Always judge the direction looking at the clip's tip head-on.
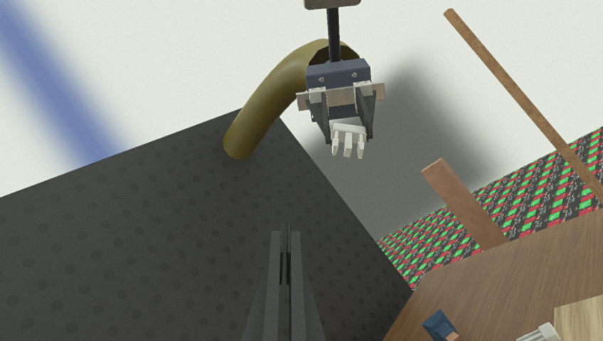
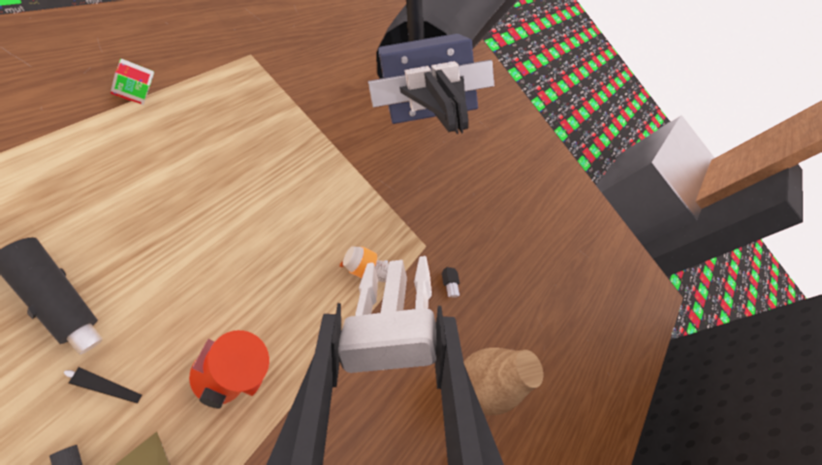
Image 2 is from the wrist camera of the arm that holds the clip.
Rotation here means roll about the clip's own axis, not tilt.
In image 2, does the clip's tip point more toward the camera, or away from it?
Away

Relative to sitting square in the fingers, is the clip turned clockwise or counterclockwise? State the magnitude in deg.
Clockwise, 14 degrees
